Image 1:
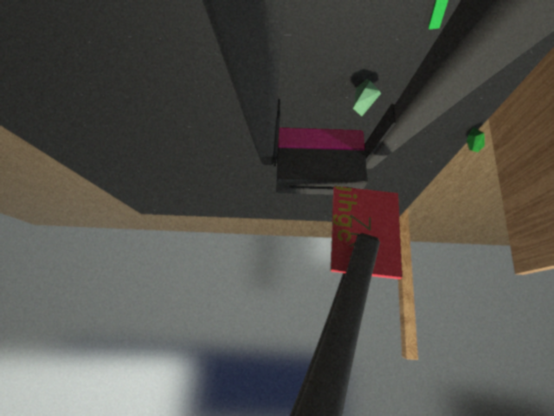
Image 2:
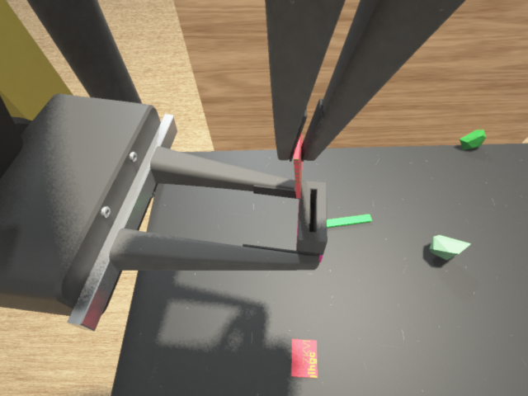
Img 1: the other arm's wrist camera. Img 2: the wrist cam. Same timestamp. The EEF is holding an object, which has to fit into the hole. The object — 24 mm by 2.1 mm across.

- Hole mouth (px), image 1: [320, 188]
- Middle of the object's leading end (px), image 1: [365, 190]
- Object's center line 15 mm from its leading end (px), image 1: [365, 227]
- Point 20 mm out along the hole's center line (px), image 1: [321, 236]
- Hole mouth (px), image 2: [313, 209]
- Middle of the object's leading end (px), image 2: [299, 178]
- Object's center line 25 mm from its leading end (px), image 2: [298, 146]
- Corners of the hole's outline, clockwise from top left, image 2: [310, 188], [316, 189], [316, 232], [309, 231]
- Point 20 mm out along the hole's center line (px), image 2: [317, 184]
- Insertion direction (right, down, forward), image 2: [0.02, 0.56, 0.83]
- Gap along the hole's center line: 3.8 mm
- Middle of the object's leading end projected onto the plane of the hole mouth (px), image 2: [299, 182]
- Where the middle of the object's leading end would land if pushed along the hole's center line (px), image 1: [364, 181]
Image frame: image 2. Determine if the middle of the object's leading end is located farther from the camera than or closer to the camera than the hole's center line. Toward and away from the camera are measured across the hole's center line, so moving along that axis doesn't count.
Farther
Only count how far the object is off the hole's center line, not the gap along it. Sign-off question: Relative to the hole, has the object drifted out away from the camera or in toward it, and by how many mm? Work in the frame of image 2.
Out away from the camera, 15.3 mm
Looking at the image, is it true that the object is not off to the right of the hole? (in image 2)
Yes
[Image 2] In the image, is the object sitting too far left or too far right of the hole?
Left
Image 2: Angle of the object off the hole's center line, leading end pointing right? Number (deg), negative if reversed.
4
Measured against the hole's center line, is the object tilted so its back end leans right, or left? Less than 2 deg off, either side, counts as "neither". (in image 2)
Left
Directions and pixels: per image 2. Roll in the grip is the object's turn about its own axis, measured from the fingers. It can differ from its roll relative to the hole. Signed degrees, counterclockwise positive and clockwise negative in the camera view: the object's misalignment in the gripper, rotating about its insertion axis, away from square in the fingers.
-7°
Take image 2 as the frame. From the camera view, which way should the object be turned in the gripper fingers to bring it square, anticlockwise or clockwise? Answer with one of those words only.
anticlockwise
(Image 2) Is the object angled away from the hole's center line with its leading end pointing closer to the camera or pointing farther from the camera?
Farther
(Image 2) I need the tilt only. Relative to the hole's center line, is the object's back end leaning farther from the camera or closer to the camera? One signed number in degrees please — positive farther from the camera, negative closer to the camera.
-6
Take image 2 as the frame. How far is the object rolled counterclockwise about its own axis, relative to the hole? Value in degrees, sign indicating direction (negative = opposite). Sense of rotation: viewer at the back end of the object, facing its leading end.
0
